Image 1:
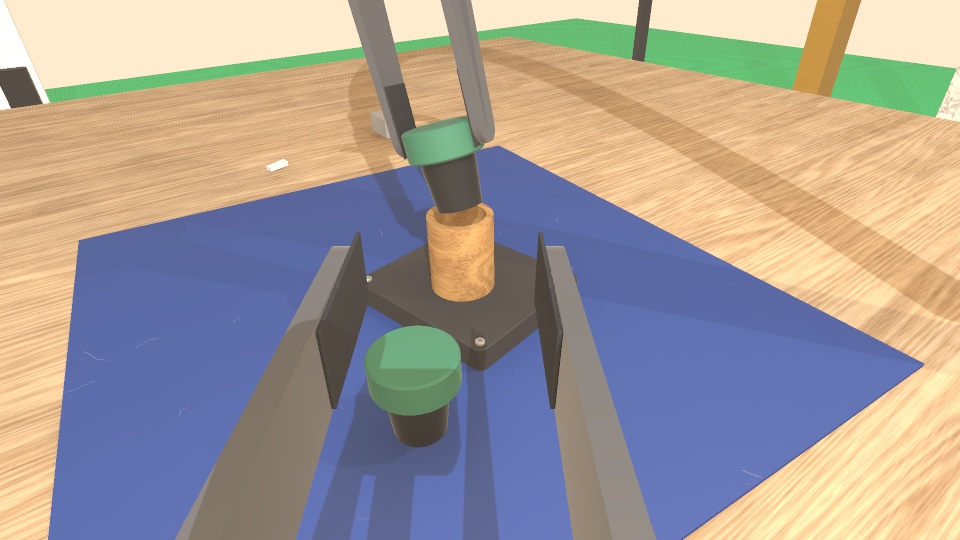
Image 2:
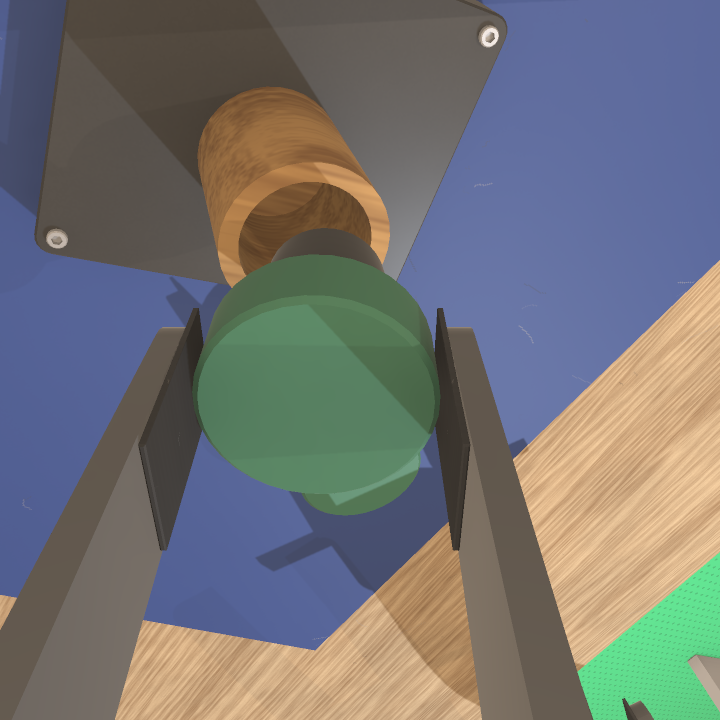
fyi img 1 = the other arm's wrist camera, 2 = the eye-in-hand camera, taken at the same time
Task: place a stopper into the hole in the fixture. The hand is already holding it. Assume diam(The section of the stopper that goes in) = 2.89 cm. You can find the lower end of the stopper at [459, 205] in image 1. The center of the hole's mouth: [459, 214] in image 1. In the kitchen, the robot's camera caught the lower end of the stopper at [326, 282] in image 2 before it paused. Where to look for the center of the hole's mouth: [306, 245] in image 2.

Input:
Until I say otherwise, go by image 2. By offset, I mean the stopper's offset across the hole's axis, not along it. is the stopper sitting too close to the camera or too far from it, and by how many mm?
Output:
too far from the camera, 5 mm
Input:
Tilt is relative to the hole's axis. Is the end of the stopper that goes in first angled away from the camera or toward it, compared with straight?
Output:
away
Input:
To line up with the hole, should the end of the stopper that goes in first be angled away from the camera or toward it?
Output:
toward
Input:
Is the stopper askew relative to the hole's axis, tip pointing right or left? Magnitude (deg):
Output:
Right, 12.6°
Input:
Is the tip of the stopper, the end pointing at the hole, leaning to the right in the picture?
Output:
Yes
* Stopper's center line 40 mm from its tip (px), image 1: [440, 131]
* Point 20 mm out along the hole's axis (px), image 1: [458, 180]
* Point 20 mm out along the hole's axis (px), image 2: [327, 295]
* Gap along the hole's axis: 8 mm
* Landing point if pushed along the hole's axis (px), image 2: [318, 263]
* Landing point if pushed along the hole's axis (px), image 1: [460, 218]
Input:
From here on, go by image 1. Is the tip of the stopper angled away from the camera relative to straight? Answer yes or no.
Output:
no
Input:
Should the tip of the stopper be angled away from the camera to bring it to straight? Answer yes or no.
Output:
yes
